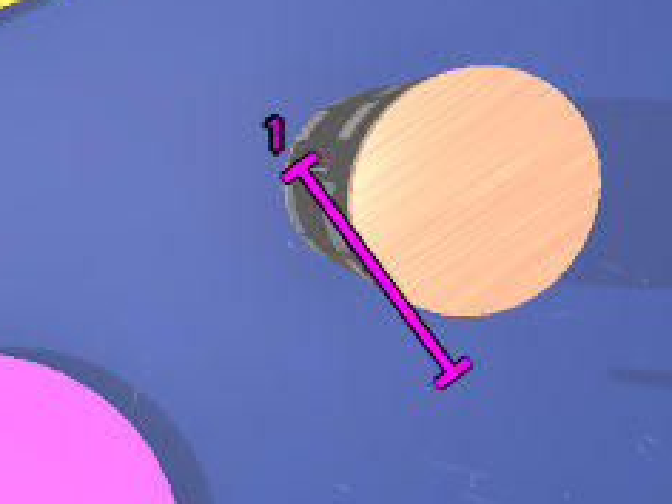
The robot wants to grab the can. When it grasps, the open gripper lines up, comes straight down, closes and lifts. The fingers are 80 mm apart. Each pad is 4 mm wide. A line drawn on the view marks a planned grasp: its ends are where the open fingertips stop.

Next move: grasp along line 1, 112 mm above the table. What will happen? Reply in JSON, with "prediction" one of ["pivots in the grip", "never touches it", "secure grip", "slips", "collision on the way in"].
{"prediction": "never touches it"}
